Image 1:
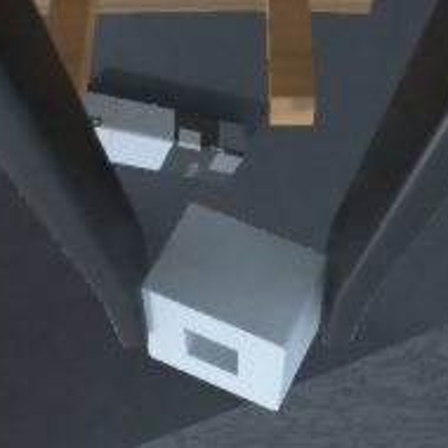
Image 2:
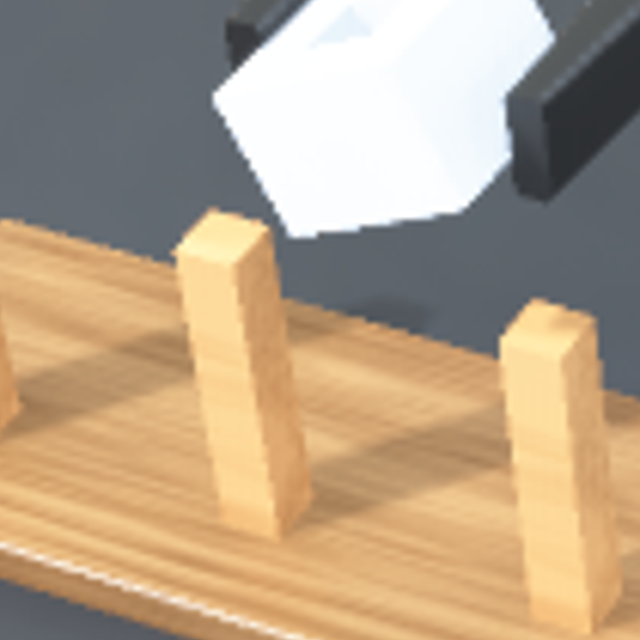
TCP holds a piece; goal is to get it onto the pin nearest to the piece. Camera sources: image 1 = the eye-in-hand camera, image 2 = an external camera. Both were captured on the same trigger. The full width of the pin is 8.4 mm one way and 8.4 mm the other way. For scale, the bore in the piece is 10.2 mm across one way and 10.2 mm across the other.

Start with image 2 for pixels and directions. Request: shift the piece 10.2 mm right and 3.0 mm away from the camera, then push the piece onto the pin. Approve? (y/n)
No. Tilt the piece's back end 20 degrees right and 16 degrees towards the camera, pivoting on its leading end. Then make that move, and guide it straight on.
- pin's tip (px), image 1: [292, 111]
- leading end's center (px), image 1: [257, 267]
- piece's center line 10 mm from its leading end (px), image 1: [234, 311]
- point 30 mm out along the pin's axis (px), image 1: [297, 246]
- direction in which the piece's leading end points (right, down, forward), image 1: [0.43, -0.80, 0.42]
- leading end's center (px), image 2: [436, 160]
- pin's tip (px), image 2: [546, 329]
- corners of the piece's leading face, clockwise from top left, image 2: [409, 112], [582, 80], [464, 211], [288, 240]
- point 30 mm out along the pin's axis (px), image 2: [523, 130]
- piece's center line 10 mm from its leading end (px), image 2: [395, 86]
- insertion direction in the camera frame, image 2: [0.01, 0.80, 0.60]
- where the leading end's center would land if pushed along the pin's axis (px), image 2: [461, 357]
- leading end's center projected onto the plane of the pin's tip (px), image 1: [255, 137]
